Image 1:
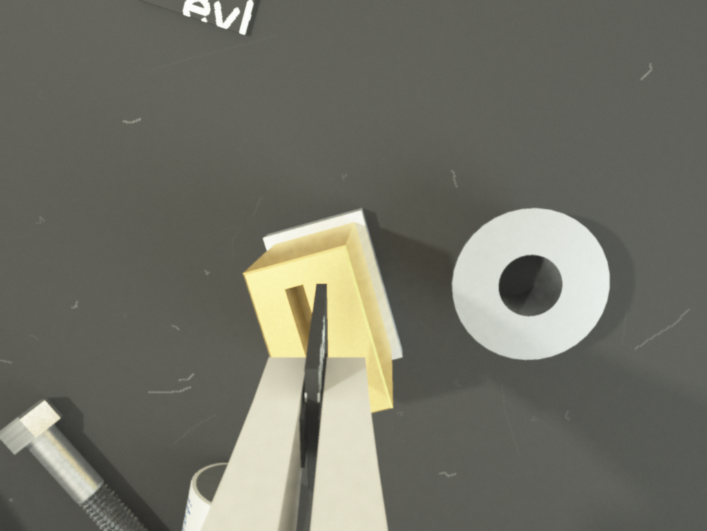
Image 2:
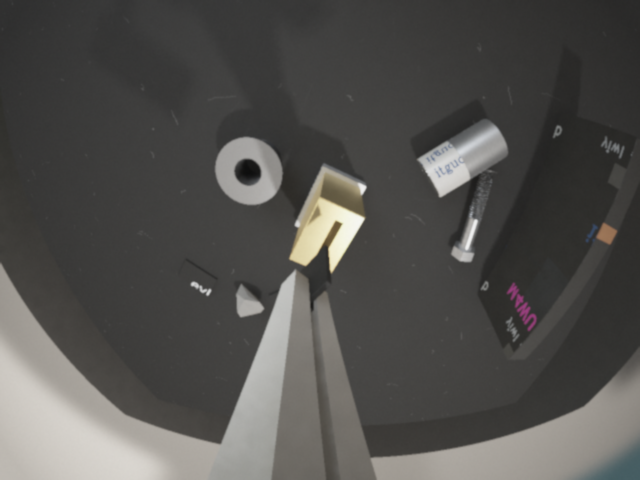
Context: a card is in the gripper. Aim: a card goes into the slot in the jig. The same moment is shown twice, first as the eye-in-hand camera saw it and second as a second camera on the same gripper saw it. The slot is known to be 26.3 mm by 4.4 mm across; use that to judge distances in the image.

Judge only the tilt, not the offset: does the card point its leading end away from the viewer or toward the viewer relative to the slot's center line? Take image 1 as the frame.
Toward
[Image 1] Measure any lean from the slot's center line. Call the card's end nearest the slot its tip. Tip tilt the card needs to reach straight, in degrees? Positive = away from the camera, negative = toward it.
+9°
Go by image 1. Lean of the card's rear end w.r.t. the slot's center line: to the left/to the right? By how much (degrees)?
6° right
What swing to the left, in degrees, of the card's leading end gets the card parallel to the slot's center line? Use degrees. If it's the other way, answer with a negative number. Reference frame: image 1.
-6
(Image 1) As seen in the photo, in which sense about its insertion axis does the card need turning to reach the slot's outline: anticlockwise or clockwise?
anticlockwise
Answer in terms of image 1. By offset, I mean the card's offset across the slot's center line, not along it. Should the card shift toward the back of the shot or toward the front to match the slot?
Toward the back
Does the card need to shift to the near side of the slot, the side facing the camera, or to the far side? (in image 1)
far
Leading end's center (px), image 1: [322, 338]
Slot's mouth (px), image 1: [310, 341]
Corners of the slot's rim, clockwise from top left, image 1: [284, 289], [303, 284], [336, 392], [318, 396]
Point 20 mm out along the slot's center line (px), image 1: [298, 373]
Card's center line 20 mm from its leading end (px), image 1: [317, 395]
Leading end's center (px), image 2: [309, 264]
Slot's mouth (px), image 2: [327, 242]
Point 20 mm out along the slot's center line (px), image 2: [325, 266]
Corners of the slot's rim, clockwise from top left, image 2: [335, 219], [343, 223], [320, 262], [313, 259]
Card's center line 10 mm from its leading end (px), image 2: [308, 274]
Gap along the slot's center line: 16.8 mm
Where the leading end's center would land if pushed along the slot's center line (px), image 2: [313, 244]
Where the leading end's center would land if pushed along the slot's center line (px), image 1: [330, 315]
